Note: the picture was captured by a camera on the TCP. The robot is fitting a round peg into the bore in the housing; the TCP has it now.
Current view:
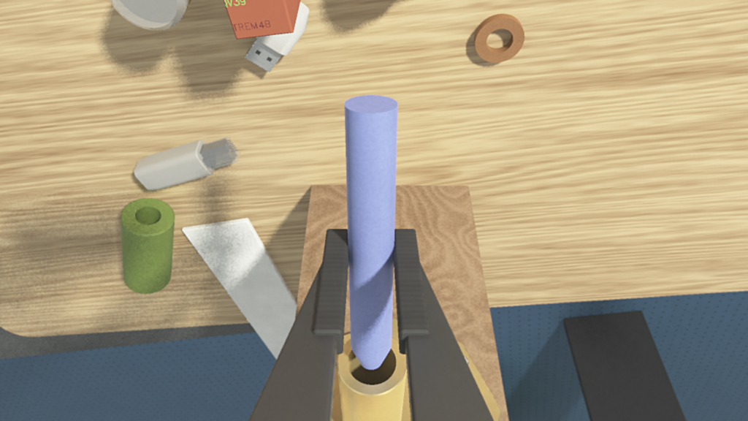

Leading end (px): [371, 361]
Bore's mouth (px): [372, 361]
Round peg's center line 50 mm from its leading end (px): [371, 219]
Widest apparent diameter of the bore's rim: 49 px
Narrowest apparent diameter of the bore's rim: 45 px
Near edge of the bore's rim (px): [371, 385]
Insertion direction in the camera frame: [0.00, 0.69, 0.72]
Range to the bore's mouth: 16.7 cm
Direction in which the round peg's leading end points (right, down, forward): [0.00, 0.86, 0.50]
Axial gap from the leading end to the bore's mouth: 3 mm
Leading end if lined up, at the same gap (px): [372, 357]
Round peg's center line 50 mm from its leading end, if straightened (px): [371, 257]
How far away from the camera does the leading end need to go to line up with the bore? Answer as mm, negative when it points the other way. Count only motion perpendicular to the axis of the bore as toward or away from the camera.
1
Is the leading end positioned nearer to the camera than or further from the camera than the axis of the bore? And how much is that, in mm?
Nearer, 1 mm
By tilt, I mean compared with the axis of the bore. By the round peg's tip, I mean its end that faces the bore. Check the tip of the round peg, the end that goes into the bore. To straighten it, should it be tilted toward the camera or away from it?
Away from it
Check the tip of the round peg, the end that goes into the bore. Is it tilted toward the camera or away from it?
Toward the camera
